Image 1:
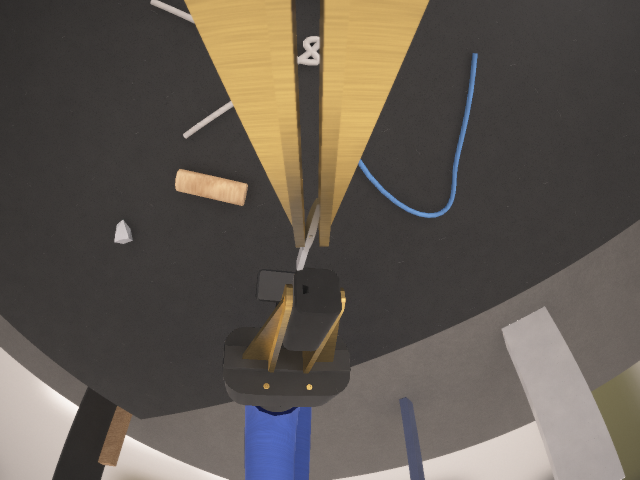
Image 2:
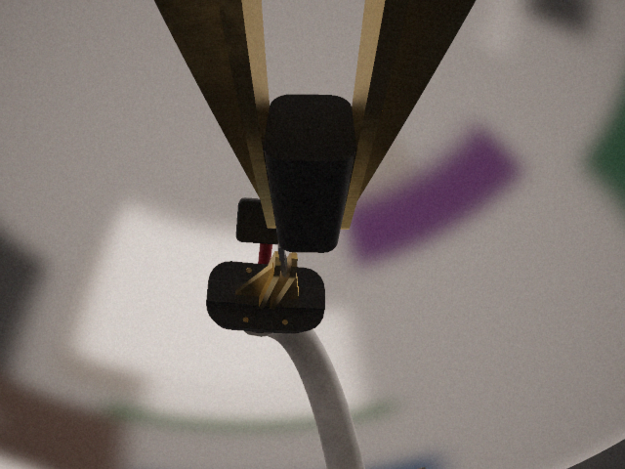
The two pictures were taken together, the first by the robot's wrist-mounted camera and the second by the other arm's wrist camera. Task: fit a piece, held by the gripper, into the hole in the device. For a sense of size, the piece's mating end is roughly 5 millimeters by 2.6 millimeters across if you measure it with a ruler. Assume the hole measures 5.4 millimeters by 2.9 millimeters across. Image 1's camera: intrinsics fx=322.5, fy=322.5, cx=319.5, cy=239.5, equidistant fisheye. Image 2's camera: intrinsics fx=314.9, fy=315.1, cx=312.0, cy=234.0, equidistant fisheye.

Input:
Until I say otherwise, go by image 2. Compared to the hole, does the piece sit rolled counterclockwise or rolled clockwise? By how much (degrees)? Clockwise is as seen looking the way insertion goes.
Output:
1° counterclockwise
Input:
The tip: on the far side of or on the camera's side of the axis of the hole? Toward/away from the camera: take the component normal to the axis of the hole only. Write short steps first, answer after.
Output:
Tip at [280, 244], hole at [292, 222]
Gap along the axis ≈ 20.8 mm
Pushed straight in, it lands at [277, 220]
Its miss has a component of 3.5 px away from the camera
Scale that way ≈ 2.13 px/mm
Offset = 3.5 / 2.13 = 1.6 mm
Final answer: far side
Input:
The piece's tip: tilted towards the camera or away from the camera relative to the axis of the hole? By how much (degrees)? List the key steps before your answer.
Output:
Tip at [280, 244]
30 mm back along its center line: [284, 268]
If it were straight, that would be at [284, 268]
The difference has a component of 0.0 px away from the camera
At about 1.69 px/mm, that's 0.0 / 1.69 = 0.0 mm
Its tail end leans asin(0.0 / 30) = 0° that way
Final answer: 0°
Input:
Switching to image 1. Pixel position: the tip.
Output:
[299, 266]
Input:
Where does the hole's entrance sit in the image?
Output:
[305, 289]
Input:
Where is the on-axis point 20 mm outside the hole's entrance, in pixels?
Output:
[313, 266]
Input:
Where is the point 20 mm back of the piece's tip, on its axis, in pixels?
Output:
[308, 237]
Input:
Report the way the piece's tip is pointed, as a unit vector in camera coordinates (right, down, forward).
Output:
[-0.21, 0.61, 0.76]
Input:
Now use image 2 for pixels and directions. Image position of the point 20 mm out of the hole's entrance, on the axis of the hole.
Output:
[294, 245]
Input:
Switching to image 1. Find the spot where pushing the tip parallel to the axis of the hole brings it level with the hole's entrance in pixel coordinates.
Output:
[292, 290]
